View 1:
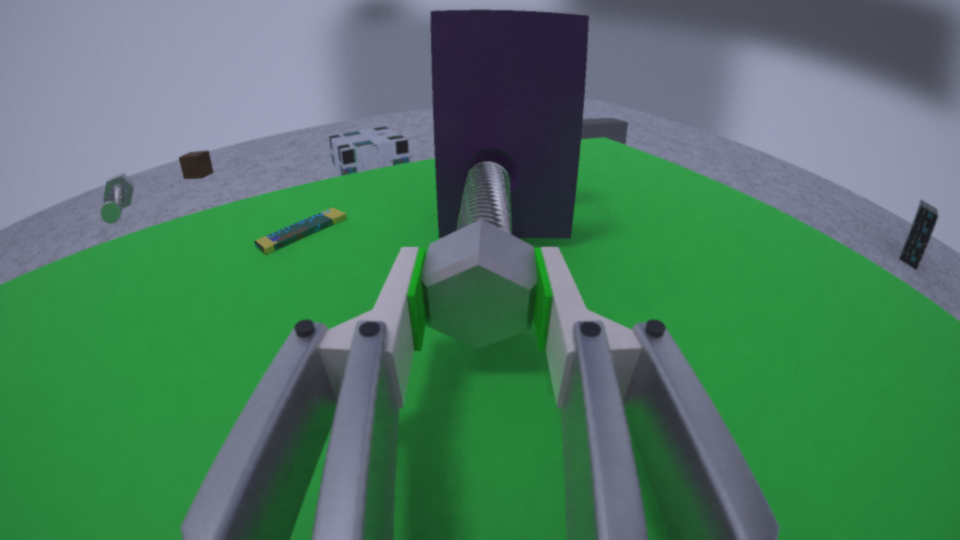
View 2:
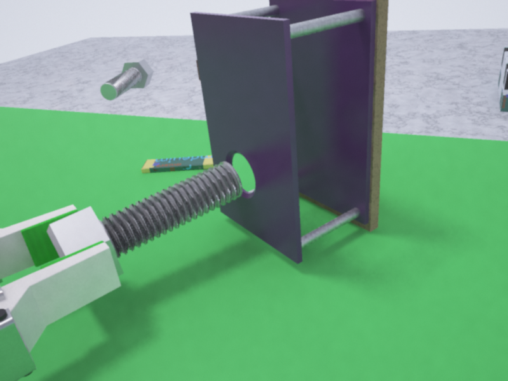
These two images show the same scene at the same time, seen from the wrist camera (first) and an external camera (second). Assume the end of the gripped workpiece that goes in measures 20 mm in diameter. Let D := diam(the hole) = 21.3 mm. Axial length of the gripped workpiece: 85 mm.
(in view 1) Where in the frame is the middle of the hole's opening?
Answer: [491, 174]
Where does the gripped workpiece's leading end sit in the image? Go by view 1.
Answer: [487, 180]
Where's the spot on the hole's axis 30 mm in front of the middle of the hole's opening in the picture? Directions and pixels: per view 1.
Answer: [493, 199]
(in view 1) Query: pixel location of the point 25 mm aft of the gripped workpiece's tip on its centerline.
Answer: [485, 206]
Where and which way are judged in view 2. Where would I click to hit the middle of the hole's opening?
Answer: [239, 174]
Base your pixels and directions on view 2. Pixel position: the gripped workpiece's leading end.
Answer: [232, 178]
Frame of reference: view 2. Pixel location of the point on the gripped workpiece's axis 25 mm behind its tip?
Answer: [188, 200]
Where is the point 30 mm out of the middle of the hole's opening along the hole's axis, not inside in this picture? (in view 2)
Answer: [187, 196]
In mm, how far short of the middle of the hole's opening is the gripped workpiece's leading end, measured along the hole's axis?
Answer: 3.7 mm
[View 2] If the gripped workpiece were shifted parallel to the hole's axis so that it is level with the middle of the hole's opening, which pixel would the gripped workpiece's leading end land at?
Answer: [238, 176]
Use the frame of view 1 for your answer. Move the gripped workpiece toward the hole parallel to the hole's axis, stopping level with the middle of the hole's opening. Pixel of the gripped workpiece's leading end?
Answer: [487, 177]
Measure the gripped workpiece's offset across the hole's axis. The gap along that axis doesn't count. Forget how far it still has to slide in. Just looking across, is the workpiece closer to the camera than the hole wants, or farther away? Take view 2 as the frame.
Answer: farther away
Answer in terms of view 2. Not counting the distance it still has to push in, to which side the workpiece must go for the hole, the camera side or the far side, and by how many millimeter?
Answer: To the camera side, 2.2 mm.
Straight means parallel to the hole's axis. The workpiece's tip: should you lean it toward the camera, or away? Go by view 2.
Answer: away
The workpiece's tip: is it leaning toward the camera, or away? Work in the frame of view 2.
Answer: toward
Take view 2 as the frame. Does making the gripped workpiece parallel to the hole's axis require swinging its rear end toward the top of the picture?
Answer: Yes
